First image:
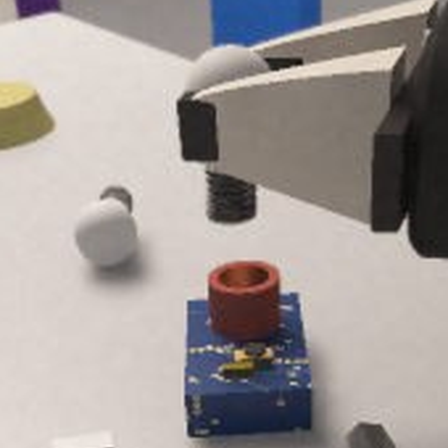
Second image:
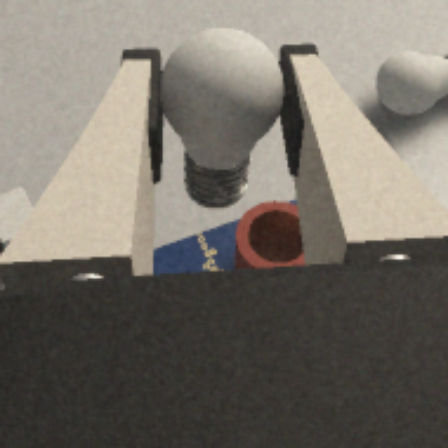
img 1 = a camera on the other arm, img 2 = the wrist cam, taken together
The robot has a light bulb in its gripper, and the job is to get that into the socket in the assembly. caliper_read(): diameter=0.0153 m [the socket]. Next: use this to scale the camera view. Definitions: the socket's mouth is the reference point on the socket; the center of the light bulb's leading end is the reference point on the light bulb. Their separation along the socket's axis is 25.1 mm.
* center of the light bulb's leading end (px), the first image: [231, 215]
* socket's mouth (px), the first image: [243, 276]
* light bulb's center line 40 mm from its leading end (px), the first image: [228, 49]
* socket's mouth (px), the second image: [278, 235]
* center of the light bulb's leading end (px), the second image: [215, 184]
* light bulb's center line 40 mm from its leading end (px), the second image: [225, 45]
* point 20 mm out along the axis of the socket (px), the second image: [284, 185]
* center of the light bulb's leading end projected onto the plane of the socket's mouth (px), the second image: [214, 249]
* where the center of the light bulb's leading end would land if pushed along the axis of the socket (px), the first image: [235, 302]

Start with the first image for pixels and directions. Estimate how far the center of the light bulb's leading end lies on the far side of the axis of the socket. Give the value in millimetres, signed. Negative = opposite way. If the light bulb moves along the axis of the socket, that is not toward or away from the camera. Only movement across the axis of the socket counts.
-16

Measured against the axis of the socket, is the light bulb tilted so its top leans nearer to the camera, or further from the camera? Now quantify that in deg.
further, 1°

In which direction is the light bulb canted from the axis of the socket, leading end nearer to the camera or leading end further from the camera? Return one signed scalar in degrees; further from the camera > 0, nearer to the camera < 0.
-1

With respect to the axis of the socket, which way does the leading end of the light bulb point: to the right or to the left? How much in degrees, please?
left, 2°

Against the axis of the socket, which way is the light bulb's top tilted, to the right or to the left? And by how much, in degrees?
right, 2°

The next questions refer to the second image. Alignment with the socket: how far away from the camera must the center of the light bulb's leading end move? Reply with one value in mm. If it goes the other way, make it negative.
5

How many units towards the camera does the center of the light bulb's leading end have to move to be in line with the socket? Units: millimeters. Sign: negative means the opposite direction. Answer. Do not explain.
-5
